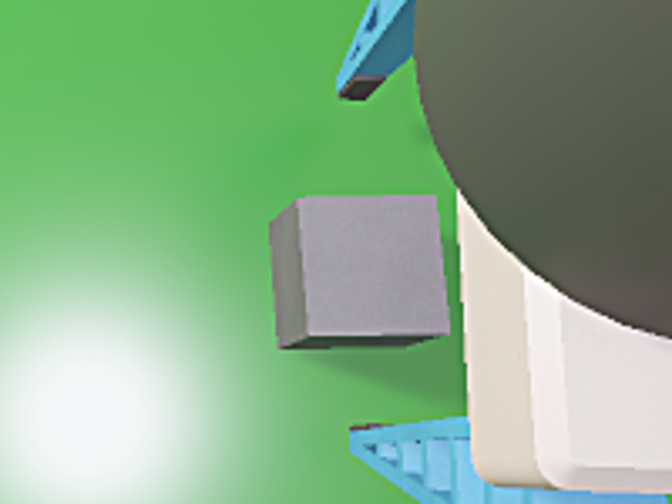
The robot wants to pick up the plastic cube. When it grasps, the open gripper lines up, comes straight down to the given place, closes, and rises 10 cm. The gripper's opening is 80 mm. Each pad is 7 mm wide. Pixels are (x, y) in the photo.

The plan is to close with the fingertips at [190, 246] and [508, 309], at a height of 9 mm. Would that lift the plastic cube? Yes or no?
Yes
